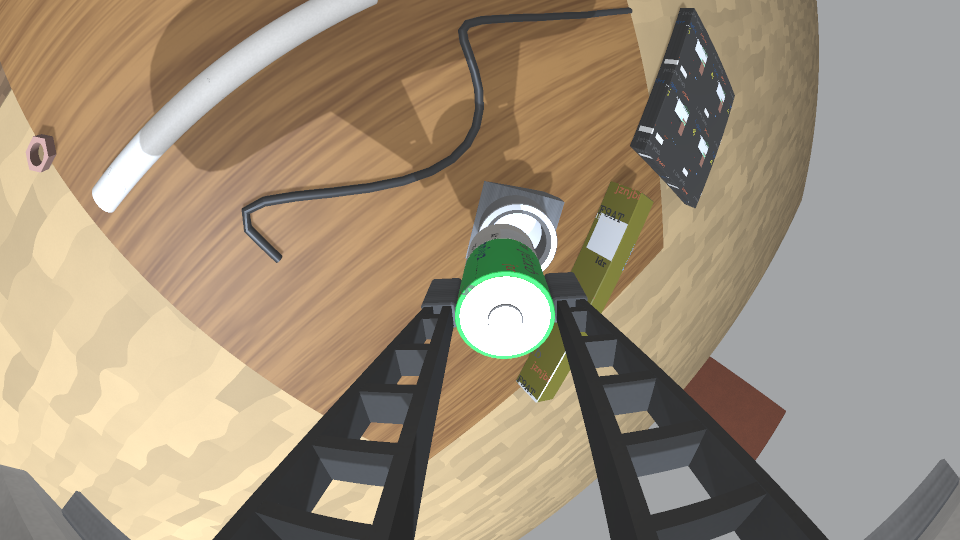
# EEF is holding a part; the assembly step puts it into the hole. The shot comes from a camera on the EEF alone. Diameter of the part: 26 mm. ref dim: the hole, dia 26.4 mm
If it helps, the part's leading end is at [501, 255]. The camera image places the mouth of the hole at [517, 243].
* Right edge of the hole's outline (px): [546, 239]
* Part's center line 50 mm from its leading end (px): [505, 318]
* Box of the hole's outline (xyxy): [487, 214, 546, 271]
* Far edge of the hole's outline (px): [521, 271]
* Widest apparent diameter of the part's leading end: 66 px
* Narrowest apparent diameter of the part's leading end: 62 px
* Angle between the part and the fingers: 0°
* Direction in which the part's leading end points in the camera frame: [0.04, -0.36, 0.93]
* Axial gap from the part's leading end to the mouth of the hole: 17.4 mm
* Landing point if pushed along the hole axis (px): [500, 242]
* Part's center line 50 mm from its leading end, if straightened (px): [505, 318]
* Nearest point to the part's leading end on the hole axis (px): [520, 256]
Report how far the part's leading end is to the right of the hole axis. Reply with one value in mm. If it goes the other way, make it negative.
-7.2
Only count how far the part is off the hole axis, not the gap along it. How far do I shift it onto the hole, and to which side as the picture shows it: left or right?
7.2 mm to the right
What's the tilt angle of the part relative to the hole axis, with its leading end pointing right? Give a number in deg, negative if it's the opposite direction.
0
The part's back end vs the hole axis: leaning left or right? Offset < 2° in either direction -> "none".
none
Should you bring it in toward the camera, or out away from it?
Out away from it
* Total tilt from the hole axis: 0°
